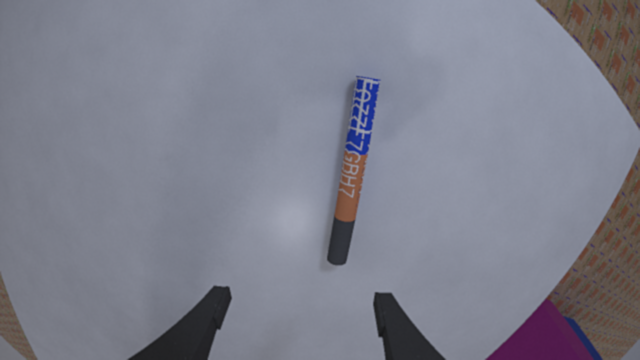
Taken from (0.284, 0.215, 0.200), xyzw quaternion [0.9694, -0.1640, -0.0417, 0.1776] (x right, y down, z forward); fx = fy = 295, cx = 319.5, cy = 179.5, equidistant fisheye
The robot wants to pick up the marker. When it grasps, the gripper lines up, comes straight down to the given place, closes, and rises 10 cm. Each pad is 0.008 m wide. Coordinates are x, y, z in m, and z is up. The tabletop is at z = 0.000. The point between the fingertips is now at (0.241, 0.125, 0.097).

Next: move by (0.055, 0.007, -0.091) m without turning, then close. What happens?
It's held firmly, and lifts cleanly.

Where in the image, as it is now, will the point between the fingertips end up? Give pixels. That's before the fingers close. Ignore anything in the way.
(379, 179)

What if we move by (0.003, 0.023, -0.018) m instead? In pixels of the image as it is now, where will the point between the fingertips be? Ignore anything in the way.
(292, 237)

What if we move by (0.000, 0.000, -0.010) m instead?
(302, 283)

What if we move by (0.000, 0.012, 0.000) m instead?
(291, 278)

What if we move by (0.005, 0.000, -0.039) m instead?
(313, 249)
